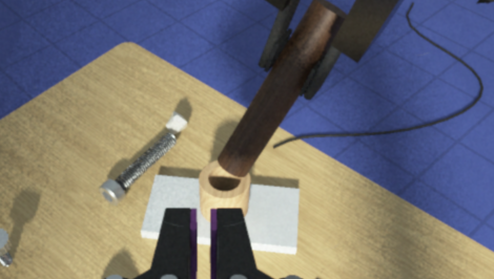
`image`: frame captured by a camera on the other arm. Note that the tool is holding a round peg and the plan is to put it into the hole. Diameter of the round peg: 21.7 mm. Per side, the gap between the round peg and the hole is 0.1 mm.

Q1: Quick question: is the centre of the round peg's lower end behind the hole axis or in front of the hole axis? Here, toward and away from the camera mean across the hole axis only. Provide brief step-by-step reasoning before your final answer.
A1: Leading end at (232, 166), hole at (224, 178)
Gap along the axis ≈ 16.0 mm
Pushed straight in, it lands at (231, 181)
Its miss has a component of 3.2 px toward the viewer
Scale that way ≈ 1.16 px/mm
Offset = 3.2 / 1.16 = 2.8 mm
Answer: In front

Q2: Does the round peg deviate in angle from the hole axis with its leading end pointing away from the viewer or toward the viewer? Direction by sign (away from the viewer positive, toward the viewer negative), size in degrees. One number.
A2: -17

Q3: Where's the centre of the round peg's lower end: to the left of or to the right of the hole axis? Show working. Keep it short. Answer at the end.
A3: Leading end at (232, 166), hole at (224, 178)
Gap along the axis ≈ 16.0 mm
Pushed straight in, it lands at (231, 181)
Its miss has a component of 7.2 px to the right
Scale that way ≈ 1.5 px/mm
Offset = 7.2 / 1.5 = 4.8 mm
Answer: Right

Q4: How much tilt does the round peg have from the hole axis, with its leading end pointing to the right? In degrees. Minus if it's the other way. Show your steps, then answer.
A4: Leading end at (232, 166)
50 mm back along its center line: (273, 101)
If it were straight, that would be at (234, 106)
The difference has a component of 39.1 px to the right
At about 1.75 px/mm, that's 39.1 / 1.75 = 22.3 mm
Its back end leans asin(22.3 / 50) = 26° that way, so its leading end points to the left
Answer: -26
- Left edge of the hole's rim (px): (208, 178)
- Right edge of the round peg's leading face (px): (247, 172)
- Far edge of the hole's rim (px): (225, 166)
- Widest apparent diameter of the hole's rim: 33 px
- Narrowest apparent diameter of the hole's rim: 25 px
